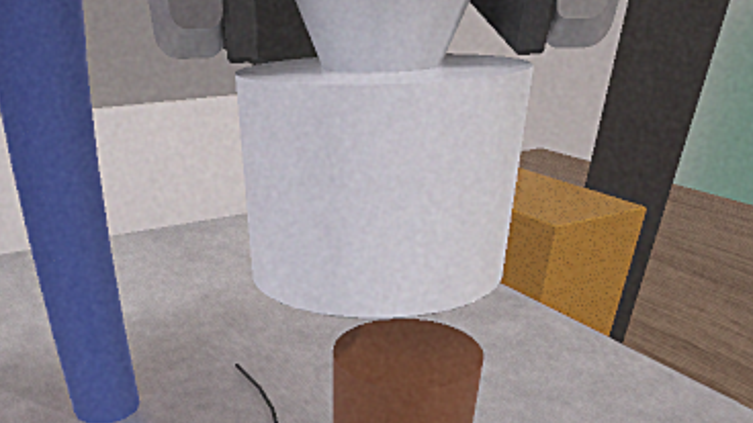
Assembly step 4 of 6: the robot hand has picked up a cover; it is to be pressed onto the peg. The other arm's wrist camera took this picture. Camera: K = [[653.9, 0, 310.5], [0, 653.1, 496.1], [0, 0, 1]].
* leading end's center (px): x=375, y=271
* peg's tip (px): x=407, y=350
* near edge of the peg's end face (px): x=406, y=389
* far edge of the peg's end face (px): x=408, y=318
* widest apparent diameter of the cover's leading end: 248 px
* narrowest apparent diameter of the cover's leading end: 86 px
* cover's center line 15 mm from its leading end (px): x=380, y=108
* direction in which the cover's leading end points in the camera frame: [0.03, 0.79, 0.62]
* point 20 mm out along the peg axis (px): x=423, y=158
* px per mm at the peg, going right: 8.8
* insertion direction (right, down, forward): [0.02, 0.77, 0.64]
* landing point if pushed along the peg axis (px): x=371, y=347
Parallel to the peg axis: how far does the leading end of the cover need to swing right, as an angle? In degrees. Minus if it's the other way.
-1
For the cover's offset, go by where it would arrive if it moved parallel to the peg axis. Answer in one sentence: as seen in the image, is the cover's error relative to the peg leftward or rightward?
Its error is leftward.
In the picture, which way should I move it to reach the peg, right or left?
right
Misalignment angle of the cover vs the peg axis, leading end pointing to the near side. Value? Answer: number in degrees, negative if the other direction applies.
2
